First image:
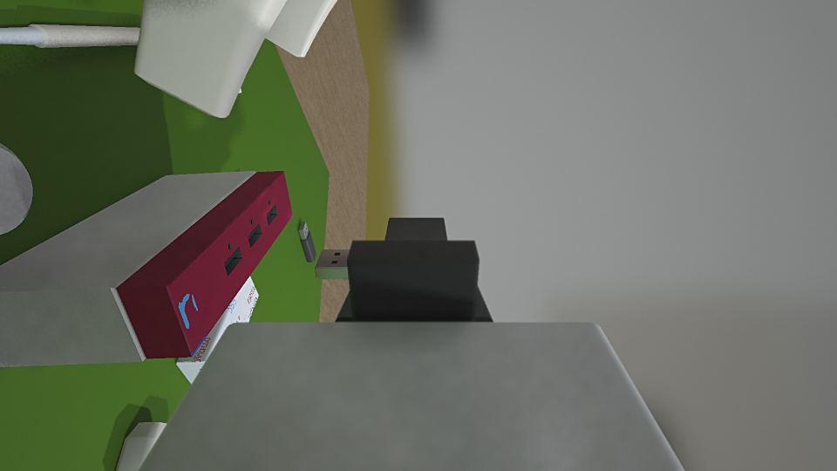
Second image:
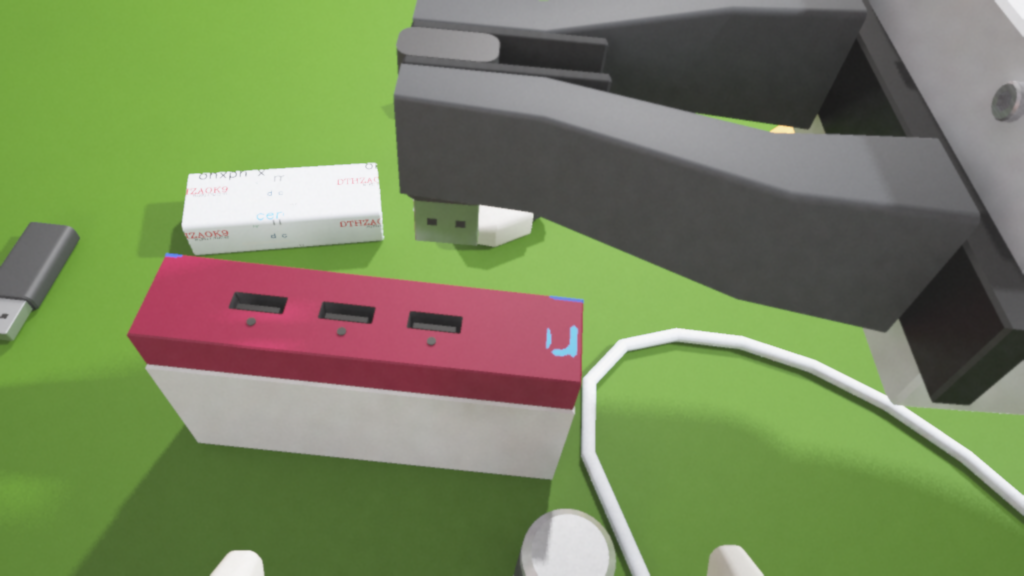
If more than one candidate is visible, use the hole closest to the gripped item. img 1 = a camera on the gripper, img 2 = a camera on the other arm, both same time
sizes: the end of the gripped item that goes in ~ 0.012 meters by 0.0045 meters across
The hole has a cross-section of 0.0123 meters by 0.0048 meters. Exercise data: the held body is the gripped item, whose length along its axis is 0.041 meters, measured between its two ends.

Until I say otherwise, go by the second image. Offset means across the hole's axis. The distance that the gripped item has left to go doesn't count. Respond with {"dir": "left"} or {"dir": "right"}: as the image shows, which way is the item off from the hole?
{"dir": "right"}
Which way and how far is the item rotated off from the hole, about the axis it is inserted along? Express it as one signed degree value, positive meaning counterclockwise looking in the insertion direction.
+2°
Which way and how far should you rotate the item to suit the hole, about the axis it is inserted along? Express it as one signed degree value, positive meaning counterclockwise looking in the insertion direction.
-2°
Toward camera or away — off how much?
0.8 mm away from the camera.
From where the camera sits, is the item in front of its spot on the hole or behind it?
behind
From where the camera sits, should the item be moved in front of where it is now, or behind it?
in front
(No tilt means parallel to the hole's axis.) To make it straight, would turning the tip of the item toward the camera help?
No
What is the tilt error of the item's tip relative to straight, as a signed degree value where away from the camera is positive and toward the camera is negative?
-3°
